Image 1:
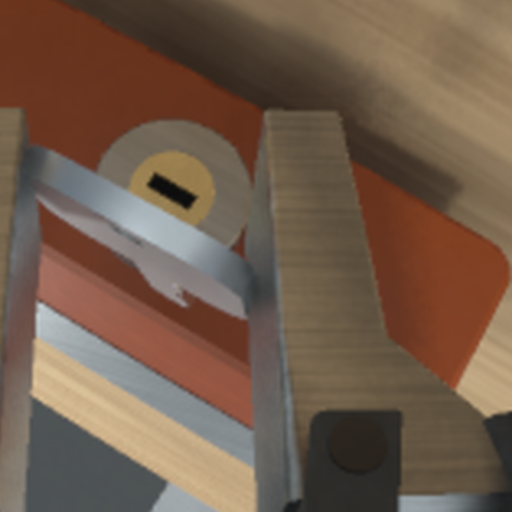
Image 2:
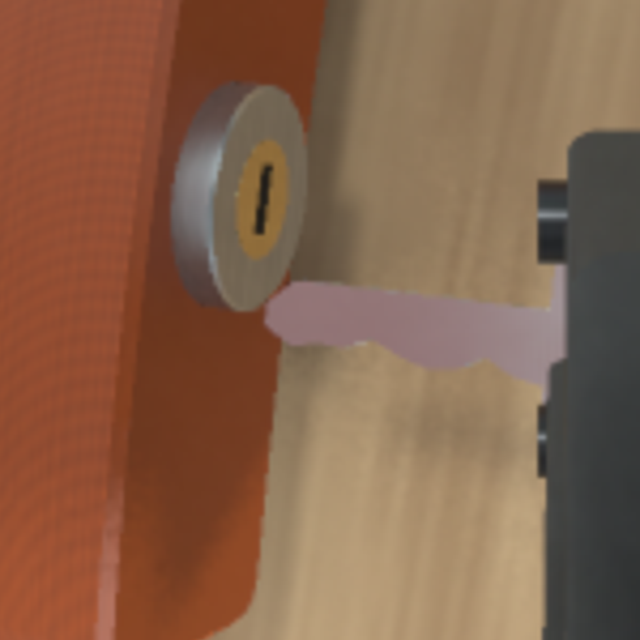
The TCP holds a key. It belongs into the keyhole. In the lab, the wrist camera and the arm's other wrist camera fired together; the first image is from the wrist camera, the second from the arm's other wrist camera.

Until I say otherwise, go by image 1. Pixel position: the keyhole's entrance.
(171, 191)
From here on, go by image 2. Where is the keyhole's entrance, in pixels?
(262, 199)
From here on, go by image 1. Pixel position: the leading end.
(179, 295)
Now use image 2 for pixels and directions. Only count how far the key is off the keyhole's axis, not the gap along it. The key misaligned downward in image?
Yes
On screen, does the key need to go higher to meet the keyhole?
Yes
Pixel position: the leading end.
(271, 313)
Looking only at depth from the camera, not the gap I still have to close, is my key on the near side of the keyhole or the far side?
It's on the near side.
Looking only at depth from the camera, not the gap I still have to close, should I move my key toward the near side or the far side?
Toward the far side.
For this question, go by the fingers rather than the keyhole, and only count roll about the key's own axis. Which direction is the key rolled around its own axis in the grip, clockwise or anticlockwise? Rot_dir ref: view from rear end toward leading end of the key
clockwise
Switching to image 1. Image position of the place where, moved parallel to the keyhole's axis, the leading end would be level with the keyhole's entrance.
(177, 312)
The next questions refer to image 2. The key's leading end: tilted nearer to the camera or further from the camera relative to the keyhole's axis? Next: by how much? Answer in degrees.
further, 9.6°
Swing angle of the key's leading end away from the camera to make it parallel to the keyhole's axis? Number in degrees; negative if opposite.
-9.6
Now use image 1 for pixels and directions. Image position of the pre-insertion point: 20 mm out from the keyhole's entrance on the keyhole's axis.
(174, 138)
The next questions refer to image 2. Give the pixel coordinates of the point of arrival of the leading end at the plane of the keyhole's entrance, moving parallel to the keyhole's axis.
(184, 300)
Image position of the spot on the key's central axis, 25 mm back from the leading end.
(513, 345)
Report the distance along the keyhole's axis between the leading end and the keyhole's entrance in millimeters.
9.4 mm
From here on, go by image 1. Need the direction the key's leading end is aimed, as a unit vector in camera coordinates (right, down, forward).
[0.12, 0.20, 0.97]
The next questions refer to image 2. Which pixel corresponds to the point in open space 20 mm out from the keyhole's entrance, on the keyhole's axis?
(441, 221)
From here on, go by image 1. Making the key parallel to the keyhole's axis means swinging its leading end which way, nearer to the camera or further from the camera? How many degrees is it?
nearer, 7.6°
